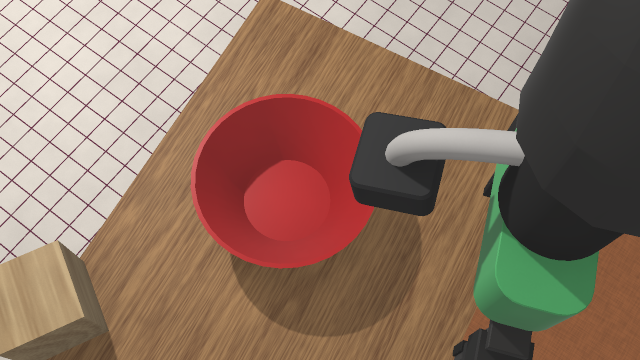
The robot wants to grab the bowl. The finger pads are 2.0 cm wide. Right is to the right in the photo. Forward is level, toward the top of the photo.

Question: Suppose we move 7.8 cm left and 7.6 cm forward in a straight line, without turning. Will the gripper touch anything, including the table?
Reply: No.
